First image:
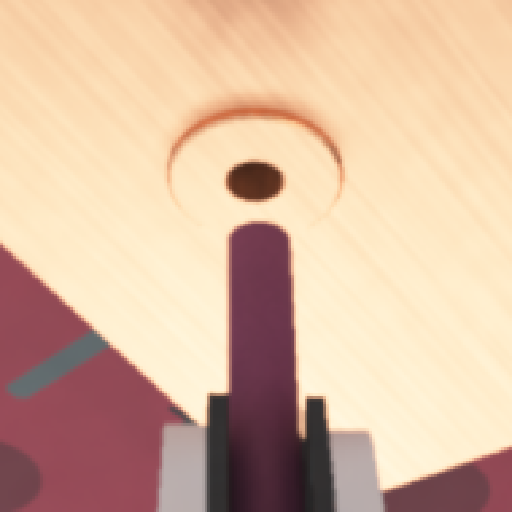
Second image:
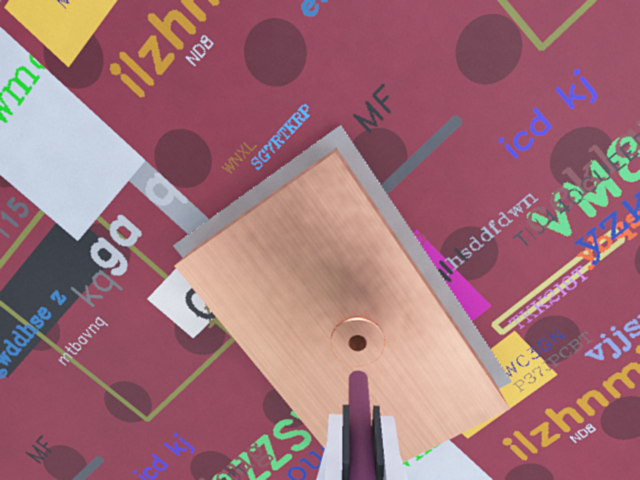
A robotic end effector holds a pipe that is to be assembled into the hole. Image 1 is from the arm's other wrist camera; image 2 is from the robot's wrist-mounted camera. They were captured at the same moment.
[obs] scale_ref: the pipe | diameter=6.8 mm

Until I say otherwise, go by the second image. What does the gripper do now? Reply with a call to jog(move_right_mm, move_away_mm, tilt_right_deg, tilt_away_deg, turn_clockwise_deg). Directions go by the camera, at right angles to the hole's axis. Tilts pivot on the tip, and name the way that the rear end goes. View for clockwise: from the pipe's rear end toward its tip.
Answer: jog(0.4, -5.7, 0, 0, 0)
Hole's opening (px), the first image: [254, 181]
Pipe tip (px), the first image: [259, 242]
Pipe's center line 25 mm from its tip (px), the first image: [264, 456]
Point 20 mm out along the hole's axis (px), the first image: [258, 323]
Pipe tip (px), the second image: [358, 378]
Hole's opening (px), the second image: [357, 343]
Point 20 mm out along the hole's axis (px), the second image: [359, 374]
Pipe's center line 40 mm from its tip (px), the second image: [362, 469]
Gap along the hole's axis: 14 mm
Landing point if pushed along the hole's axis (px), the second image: [357, 356]
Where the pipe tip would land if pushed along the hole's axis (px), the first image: [256, 146]
